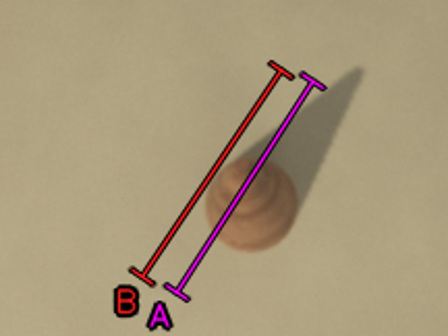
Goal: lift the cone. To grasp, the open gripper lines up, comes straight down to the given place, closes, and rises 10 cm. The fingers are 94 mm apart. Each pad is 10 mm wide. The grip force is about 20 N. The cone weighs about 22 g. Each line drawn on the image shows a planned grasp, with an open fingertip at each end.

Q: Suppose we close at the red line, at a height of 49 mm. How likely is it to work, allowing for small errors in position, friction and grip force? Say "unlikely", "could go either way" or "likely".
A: unlikely
